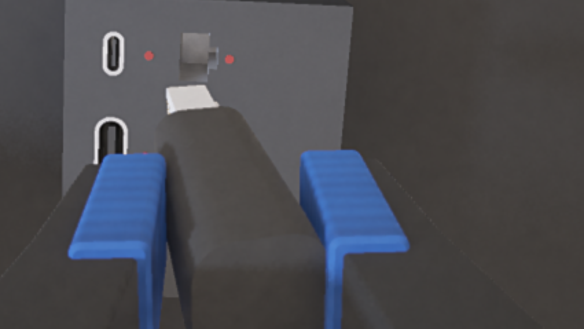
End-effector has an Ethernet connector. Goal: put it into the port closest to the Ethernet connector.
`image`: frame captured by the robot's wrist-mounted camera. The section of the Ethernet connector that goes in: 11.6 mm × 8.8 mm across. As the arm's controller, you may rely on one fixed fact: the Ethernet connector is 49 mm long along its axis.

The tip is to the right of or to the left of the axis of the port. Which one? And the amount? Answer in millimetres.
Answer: 0 mm

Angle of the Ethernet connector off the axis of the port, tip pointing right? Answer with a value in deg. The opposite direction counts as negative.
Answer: -10.9

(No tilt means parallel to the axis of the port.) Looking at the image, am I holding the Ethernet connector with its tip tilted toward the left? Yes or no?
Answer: Yes

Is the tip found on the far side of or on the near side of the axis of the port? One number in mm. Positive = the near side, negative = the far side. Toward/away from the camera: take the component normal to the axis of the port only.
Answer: 0

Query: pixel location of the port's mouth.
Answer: (194, 57)

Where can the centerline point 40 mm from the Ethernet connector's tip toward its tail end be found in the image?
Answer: (239, 252)

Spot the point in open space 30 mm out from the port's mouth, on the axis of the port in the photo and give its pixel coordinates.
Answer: (190, 101)

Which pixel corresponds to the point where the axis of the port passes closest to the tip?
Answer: (188, 120)

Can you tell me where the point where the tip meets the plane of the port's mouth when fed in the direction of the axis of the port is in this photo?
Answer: (192, 55)
